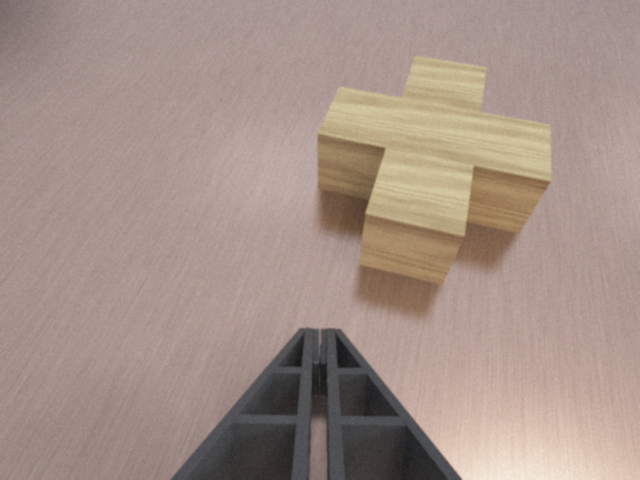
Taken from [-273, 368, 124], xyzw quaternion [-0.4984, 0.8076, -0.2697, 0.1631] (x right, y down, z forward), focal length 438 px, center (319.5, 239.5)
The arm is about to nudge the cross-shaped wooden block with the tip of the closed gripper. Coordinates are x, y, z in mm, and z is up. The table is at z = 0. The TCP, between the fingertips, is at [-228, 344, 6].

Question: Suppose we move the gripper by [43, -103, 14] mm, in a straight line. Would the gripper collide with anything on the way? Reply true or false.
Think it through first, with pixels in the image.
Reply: Path of the gripper's tip: [319, 343] to [513, 117]
Height above the table: 6 mm to 19 mm
After 33 mm, a finger hits the cross-shaped wooden block at [407, 249].
Answer: true
